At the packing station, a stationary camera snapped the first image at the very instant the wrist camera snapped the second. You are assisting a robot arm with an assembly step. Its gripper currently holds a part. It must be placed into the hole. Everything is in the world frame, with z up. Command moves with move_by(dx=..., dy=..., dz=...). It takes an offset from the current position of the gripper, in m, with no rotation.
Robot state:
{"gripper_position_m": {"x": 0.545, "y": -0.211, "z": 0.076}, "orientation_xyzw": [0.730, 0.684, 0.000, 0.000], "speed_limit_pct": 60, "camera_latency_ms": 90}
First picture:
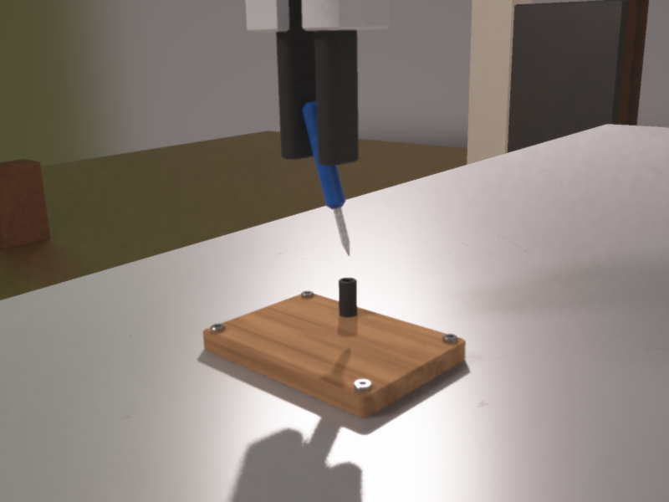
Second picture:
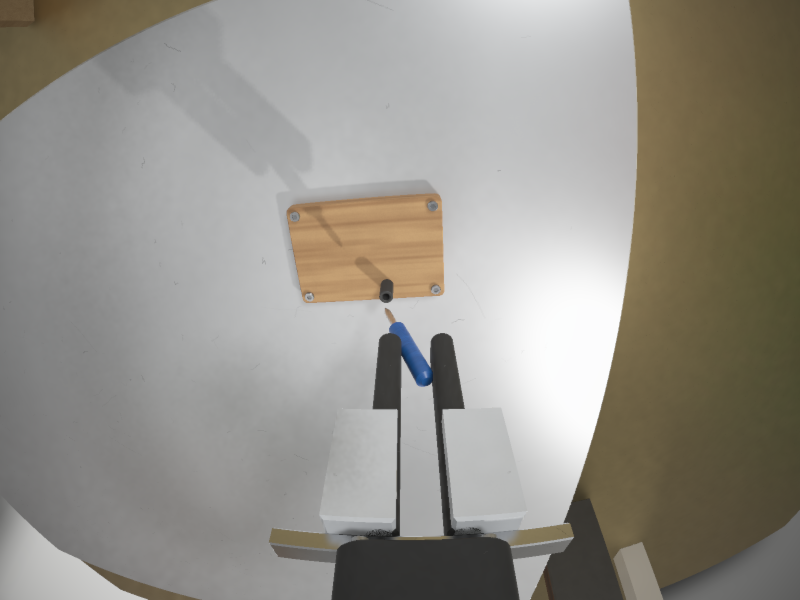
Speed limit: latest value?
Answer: 60%
